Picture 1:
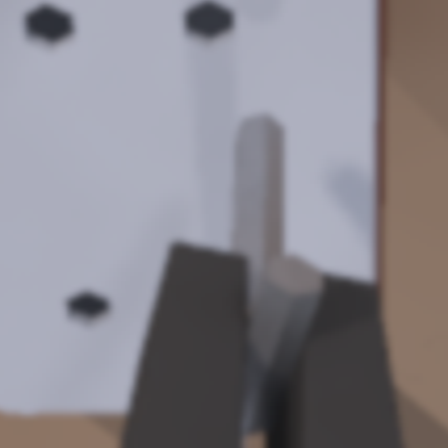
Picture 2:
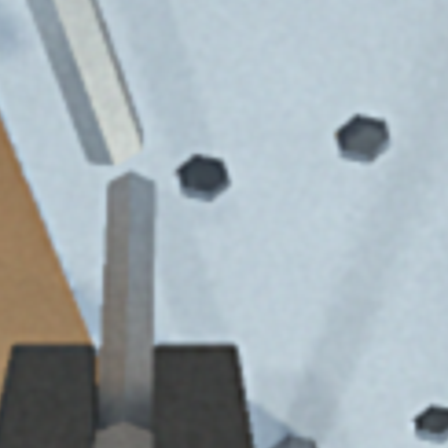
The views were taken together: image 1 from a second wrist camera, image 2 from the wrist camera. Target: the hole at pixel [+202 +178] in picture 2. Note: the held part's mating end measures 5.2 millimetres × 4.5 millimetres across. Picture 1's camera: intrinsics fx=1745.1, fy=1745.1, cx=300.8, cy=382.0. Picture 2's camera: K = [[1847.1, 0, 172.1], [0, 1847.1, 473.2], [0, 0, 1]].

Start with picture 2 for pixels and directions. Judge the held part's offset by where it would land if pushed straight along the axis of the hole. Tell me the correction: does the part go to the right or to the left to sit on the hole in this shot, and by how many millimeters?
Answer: To the right, 6.8 millimeters
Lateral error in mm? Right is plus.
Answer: -6.8 mm
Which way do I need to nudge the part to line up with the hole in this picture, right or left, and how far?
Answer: Right, 6.8 mm
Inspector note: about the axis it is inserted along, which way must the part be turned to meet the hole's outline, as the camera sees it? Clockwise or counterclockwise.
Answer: counterclockwise
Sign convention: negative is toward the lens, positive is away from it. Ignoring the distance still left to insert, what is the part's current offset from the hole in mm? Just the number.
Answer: -4.6
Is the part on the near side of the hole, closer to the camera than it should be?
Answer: Yes
